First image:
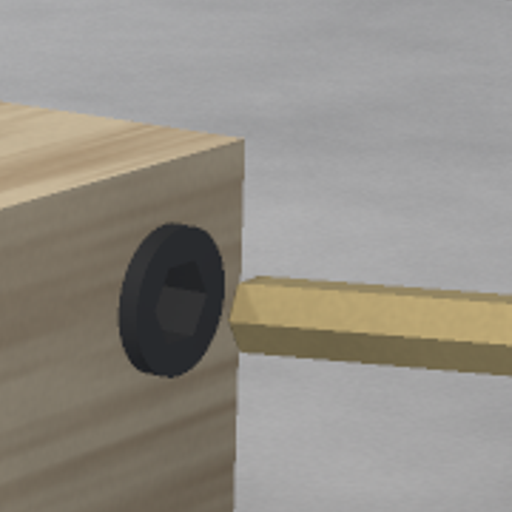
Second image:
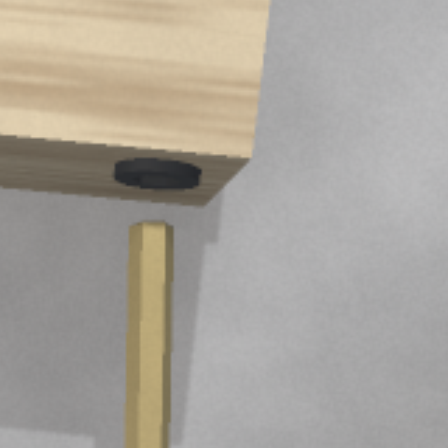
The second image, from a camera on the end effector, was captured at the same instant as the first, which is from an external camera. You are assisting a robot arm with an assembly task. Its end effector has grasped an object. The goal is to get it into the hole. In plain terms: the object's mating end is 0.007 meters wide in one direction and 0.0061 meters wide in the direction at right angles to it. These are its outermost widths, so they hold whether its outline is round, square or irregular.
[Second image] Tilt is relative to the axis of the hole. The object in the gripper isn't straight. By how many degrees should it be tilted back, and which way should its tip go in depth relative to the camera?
3.2°, tip toward the camera
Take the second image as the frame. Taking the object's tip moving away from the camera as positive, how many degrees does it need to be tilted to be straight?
-3.2°
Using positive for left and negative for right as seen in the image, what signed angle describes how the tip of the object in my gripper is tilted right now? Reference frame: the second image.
5.2°
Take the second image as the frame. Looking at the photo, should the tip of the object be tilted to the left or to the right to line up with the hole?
To the right.
